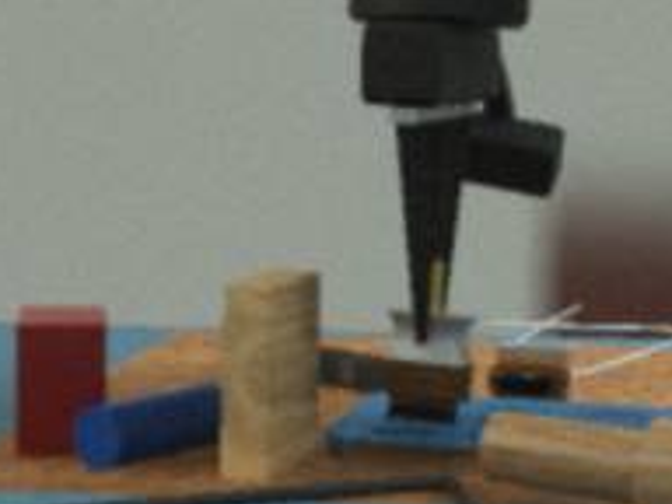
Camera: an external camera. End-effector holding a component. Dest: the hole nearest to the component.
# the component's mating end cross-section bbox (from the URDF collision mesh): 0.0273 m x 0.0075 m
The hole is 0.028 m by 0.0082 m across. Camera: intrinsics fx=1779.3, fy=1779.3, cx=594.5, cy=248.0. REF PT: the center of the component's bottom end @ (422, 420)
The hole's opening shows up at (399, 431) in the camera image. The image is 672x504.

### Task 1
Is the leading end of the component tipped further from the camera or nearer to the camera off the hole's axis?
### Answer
Nearer
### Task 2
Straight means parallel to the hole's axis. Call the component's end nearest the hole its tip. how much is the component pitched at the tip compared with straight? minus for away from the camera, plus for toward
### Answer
+5.7°
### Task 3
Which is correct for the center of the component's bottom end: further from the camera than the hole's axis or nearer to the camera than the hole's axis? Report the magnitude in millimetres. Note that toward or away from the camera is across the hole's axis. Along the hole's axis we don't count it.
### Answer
Can't tell exactly from this view: somewhere between 11.0 mm nearer and 15.0 mm further. A closer look or another angle would help.
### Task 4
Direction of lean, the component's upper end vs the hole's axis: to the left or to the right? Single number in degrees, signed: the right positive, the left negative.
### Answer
+4.3
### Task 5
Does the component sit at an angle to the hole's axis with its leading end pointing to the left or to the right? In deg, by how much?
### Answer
4.3 degrees left
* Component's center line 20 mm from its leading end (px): (428, 369)
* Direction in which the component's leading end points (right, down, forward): [-0.10, 0.99, 0.00]
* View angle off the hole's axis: 77.9 degrees
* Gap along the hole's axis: 3.5 mm
